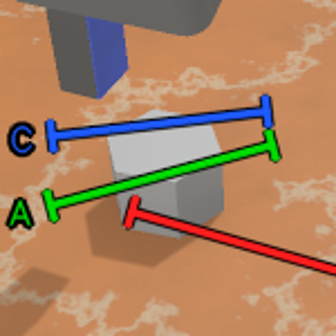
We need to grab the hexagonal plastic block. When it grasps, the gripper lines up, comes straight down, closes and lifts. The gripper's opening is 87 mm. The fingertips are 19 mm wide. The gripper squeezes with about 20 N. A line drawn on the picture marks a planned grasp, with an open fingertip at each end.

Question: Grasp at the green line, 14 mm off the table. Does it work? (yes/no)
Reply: yes
